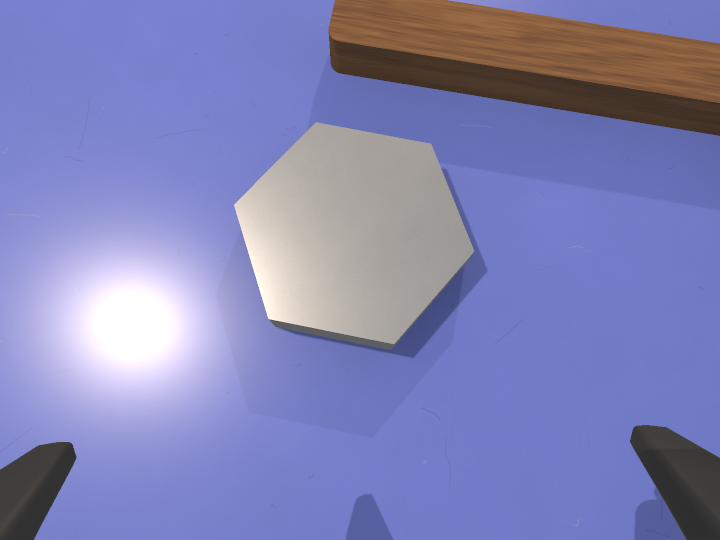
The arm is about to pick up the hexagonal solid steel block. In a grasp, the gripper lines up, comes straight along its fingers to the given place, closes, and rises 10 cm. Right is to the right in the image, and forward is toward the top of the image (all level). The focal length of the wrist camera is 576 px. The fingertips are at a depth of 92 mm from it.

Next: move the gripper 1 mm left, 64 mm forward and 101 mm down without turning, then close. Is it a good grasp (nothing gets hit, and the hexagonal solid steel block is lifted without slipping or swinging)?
Yes.

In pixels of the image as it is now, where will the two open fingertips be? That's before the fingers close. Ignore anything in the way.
[226, 247] and [475, 241]
